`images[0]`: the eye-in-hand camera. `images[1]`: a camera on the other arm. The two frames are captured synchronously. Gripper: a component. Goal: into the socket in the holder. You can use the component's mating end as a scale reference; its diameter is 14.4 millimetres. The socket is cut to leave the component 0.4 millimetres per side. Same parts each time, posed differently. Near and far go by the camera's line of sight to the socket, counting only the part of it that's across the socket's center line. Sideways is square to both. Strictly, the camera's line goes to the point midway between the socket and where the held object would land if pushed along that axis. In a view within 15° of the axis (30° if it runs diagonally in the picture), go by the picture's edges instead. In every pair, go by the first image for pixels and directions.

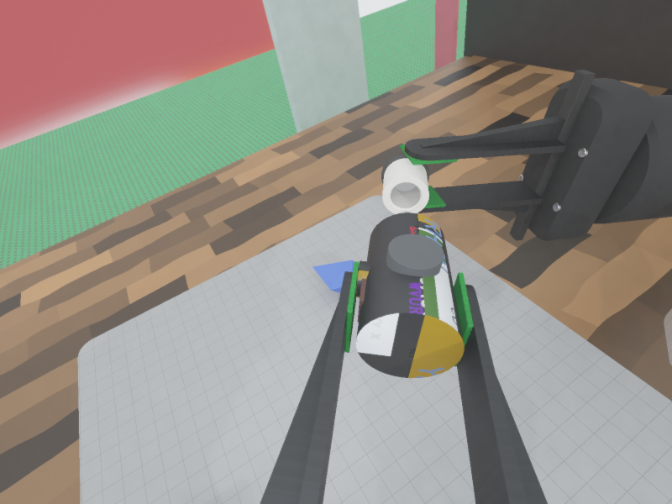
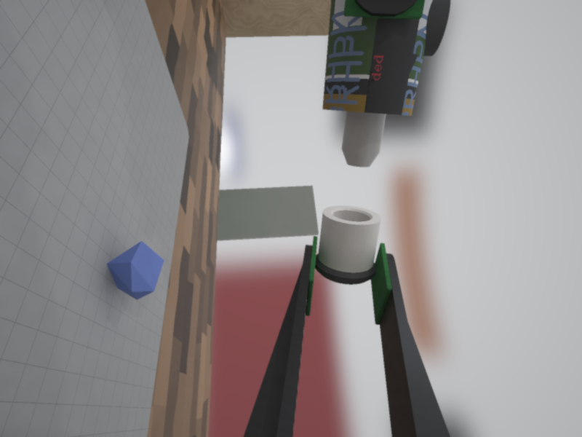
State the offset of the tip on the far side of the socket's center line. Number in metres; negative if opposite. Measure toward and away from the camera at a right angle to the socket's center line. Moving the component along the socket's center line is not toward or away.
0.0000
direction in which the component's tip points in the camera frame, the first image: [0.14, -0.63, 0.76]

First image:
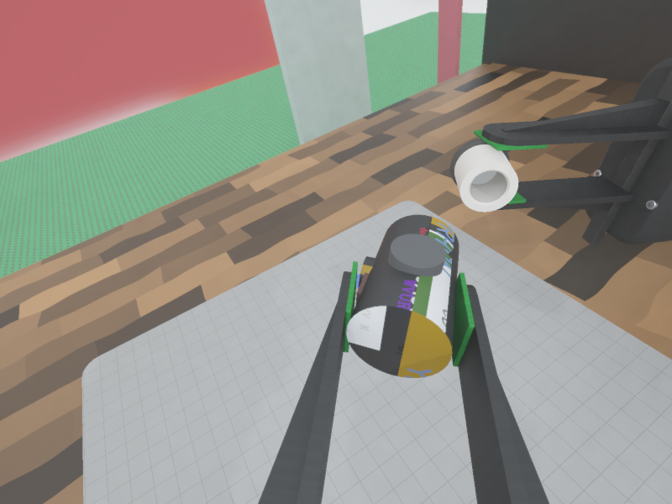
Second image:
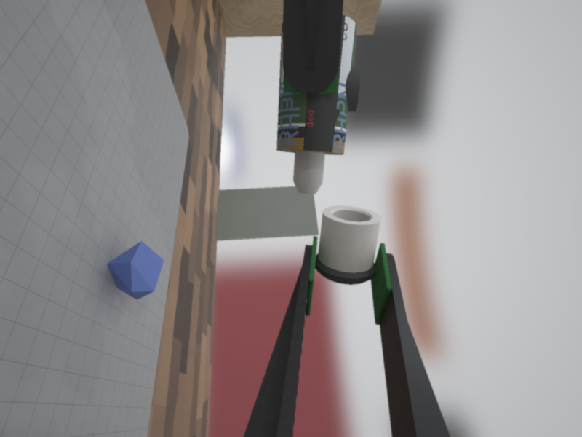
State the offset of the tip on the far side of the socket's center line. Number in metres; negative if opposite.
0.0085
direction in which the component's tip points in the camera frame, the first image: [0.31, -0.58, 0.75]

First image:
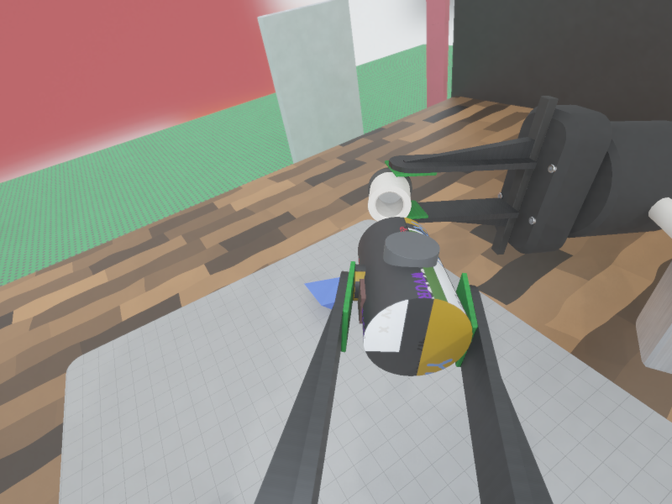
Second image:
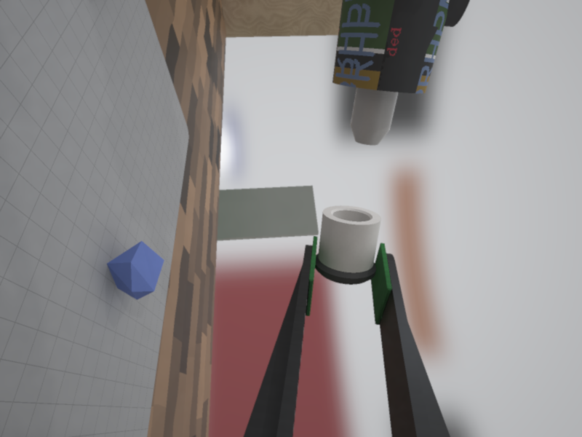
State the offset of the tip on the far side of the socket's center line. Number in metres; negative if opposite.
-0.0019
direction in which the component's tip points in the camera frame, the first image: [0.00, -0.53, 0.85]

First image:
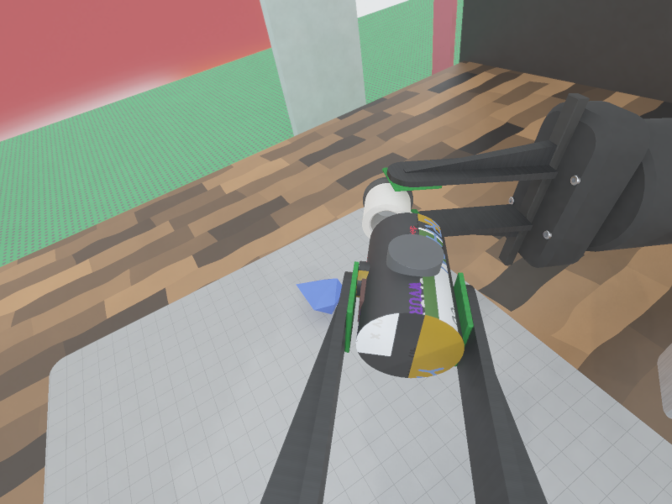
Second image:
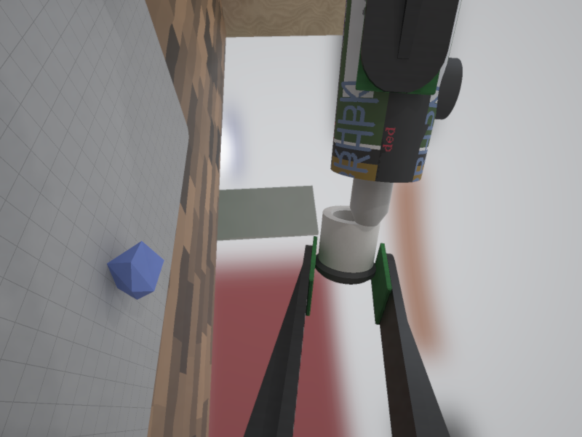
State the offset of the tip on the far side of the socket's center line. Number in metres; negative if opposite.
-0.0039
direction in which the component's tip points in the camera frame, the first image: [0.14, -0.63, 0.76]

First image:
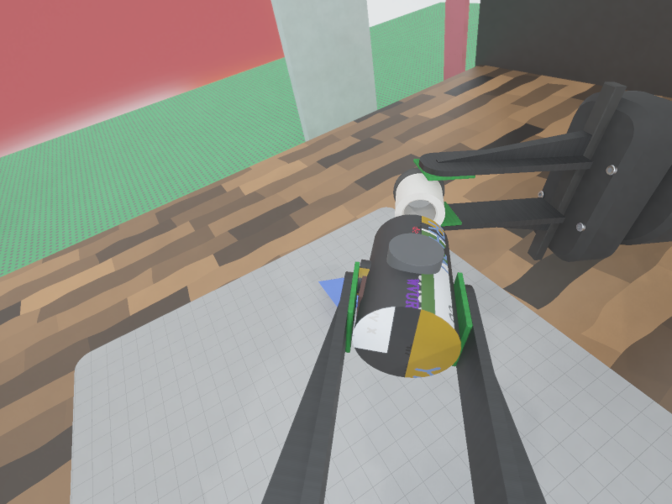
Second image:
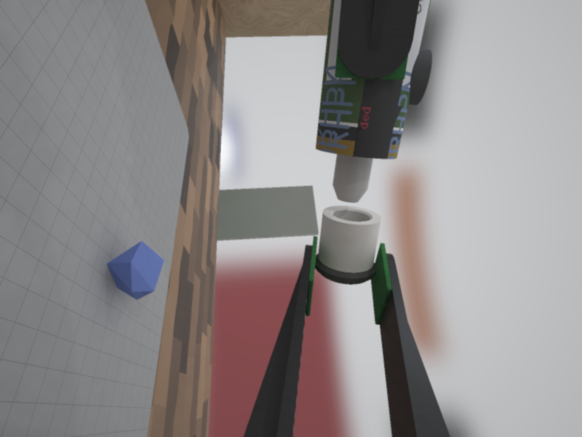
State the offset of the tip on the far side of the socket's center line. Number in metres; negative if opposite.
0.0013
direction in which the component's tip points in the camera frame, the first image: [0.19, -0.59, 0.79]
